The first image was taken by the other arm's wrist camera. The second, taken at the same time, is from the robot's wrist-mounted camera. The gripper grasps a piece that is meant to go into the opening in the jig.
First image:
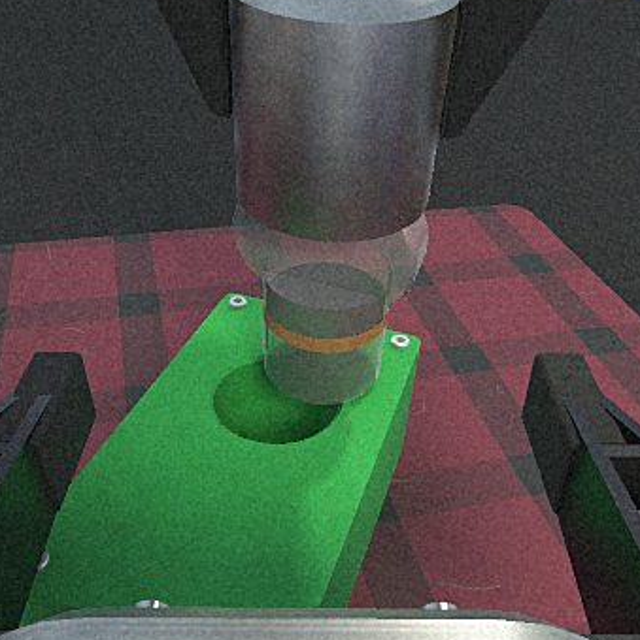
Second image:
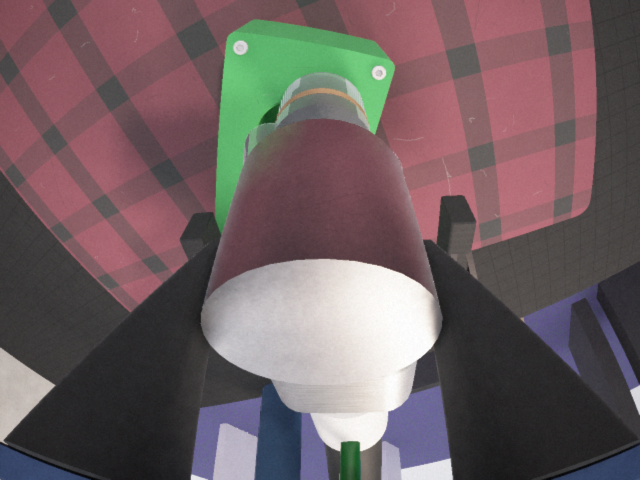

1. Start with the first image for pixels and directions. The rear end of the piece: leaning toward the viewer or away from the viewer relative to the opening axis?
toward
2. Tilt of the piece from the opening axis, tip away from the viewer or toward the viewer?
away
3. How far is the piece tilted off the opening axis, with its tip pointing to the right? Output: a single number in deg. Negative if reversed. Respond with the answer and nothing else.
1
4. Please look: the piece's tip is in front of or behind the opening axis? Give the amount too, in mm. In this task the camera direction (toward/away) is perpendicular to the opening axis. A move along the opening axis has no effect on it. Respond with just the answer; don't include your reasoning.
11.7 mm behind
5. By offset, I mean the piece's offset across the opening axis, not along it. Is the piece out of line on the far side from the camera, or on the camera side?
On the far side from the camera, 11.7 mm.
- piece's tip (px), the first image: (322, 365)
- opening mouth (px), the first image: (276, 396)
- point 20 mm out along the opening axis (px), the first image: (277, 333)
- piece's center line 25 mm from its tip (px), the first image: (326, 290)
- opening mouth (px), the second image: (296, 139)
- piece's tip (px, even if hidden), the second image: (321, 109)
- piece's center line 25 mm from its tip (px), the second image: (321, 141)
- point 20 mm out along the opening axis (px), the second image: (292, 164)
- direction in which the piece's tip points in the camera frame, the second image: [0.00, -0.70, 0.71]
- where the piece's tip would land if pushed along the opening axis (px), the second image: (321, 108)
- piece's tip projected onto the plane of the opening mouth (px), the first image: (321, 368)
